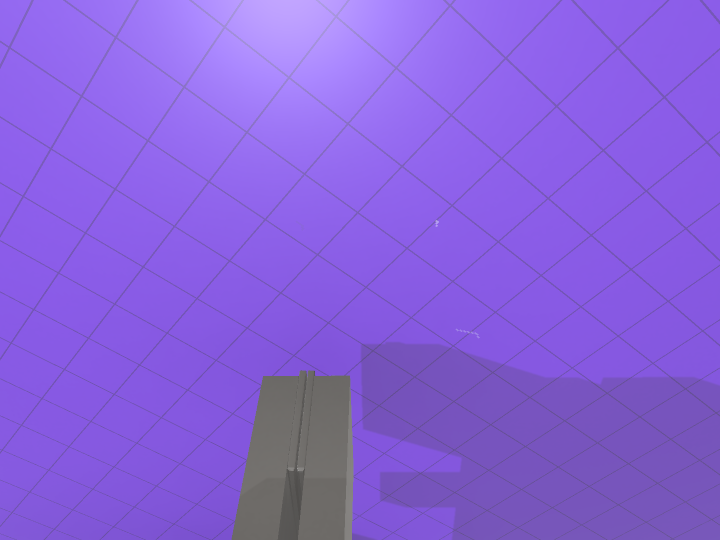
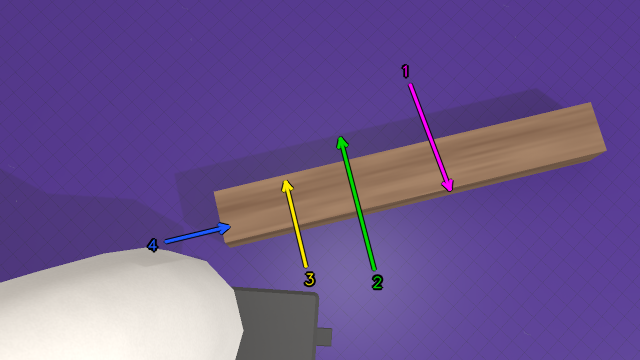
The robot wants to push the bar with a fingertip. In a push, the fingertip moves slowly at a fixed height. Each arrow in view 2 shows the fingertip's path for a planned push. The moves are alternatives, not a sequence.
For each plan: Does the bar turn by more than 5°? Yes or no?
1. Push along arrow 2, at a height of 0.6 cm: Yes
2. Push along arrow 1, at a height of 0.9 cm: Yes
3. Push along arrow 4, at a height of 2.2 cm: No
